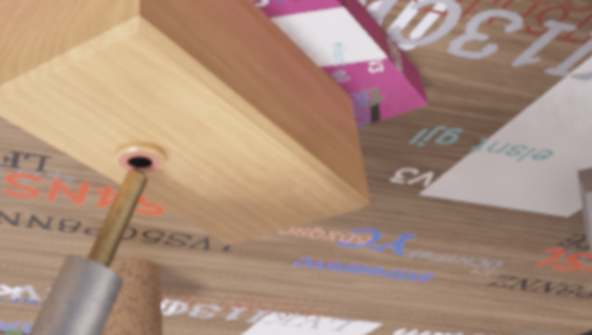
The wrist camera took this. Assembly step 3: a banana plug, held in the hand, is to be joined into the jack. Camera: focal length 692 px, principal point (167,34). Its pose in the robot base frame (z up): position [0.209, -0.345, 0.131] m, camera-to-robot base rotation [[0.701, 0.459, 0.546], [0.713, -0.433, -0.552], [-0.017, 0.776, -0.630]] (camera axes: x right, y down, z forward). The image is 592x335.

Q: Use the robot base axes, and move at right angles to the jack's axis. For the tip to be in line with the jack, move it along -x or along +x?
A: -x
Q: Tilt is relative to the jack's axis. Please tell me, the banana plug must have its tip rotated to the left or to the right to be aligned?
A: To the left.
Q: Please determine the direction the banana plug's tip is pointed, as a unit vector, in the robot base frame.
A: [0.20, 0.31, -0.93]
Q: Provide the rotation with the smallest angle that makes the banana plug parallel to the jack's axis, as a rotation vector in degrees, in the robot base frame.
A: [-18, 12, 0]
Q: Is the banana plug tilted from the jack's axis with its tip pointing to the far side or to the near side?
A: Near side
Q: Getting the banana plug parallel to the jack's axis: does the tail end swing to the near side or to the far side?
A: Near side
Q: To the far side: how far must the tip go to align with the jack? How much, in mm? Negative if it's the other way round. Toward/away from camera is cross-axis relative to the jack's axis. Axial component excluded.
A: -1.1
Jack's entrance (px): (140,162)
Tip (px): (139,173)
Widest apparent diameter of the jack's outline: 27 px
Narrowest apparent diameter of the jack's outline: 13 px
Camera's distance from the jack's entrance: 12.3 cm
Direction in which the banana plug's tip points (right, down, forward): [0.38, -0.76, 0.53]
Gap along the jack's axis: 1.6 mm
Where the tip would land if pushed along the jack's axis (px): (139,165)
